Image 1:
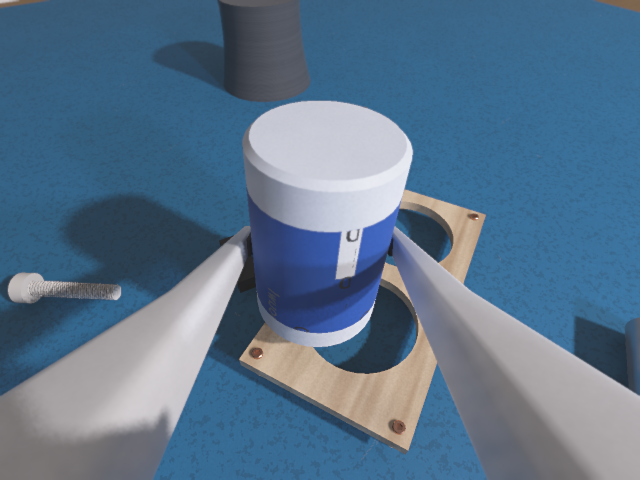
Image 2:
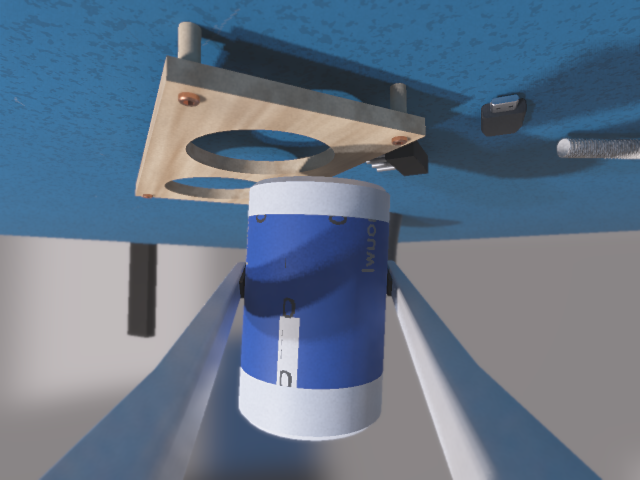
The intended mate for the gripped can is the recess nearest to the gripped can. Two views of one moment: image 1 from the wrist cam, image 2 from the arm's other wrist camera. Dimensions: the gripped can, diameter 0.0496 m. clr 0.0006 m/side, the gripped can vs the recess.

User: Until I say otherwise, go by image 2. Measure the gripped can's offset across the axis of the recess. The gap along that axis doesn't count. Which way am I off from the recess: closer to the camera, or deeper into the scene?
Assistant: Deeper into the scene.

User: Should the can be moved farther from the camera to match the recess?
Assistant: No

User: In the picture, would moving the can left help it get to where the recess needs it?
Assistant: Yes

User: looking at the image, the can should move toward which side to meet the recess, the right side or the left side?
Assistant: the left side

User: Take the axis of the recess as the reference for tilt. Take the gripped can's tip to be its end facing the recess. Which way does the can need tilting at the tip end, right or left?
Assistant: Left

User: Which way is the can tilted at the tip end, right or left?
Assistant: Right

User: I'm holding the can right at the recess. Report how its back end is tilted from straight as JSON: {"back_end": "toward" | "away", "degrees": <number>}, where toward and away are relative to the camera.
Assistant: {"back_end": "away", "degrees": 3}

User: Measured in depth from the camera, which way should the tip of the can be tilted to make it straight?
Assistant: Away from the camera
